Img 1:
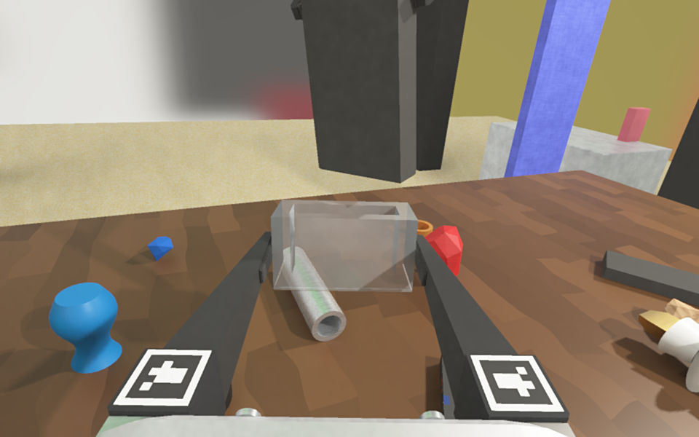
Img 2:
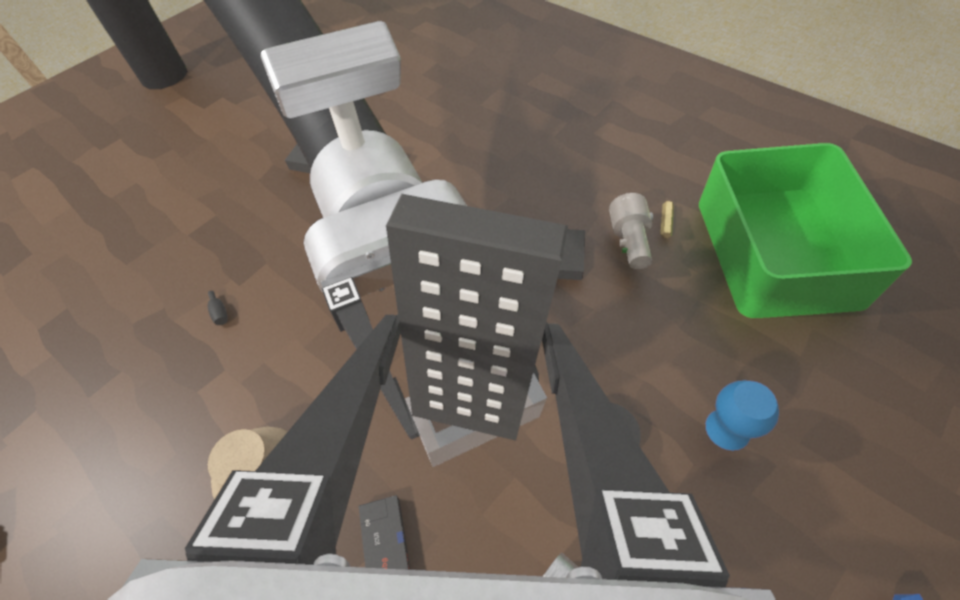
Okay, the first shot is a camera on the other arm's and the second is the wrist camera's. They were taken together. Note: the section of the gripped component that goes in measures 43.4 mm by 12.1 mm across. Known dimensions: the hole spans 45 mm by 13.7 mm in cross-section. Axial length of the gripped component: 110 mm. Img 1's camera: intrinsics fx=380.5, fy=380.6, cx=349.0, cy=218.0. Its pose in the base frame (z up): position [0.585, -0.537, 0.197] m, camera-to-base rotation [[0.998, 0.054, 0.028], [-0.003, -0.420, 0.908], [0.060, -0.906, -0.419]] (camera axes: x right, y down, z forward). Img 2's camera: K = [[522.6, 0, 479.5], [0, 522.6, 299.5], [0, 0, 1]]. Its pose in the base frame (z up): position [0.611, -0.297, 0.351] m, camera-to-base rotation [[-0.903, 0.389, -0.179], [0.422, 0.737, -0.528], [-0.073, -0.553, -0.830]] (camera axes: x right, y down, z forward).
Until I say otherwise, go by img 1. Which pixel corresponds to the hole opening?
(344, 209)
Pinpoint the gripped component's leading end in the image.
(365, 172)
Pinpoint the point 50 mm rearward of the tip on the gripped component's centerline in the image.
(357, 47)
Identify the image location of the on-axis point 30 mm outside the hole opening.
(346, 137)
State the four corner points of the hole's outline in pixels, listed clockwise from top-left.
(293, 203), (395, 205), (399, 215), (289, 212)
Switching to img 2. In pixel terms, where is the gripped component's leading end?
(467, 415)
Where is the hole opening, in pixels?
(476, 398)
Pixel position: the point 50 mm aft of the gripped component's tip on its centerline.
(470, 352)
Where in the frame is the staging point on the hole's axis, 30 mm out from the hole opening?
(476, 375)
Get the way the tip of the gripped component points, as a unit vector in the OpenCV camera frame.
[-0.04, 0.60, 0.80]
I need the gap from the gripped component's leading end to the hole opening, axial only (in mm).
14.3 mm
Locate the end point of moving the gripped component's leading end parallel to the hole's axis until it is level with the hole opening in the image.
(467, 424)
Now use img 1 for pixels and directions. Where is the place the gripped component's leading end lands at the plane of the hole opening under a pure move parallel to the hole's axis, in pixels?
(363, 203)
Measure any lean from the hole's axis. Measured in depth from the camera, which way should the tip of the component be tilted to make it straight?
Toward the camera
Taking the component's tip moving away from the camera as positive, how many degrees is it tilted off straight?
8°
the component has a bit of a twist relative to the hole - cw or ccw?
cw
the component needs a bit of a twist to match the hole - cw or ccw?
ccw
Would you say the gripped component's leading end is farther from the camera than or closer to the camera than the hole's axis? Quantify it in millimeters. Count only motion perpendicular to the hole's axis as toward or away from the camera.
farther, 9.4 mm
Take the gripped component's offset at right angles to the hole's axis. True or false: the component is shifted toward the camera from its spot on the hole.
False
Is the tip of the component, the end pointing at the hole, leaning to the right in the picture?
Yes
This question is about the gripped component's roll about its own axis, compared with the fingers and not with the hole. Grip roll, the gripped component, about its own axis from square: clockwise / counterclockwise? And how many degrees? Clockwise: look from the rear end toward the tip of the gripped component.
clockwise, 11°
